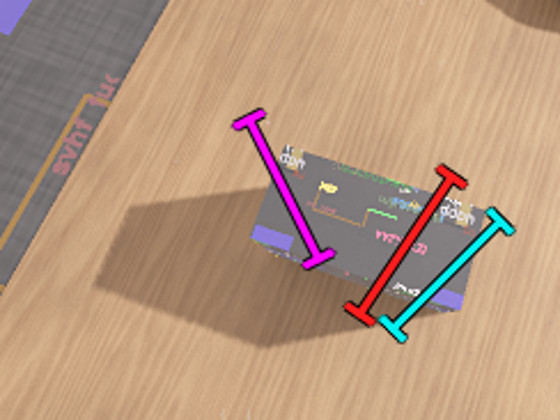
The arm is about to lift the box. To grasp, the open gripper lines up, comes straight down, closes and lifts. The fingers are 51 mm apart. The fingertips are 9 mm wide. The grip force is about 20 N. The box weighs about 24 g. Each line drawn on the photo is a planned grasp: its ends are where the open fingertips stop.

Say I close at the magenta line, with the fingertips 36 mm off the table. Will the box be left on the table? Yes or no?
Yes
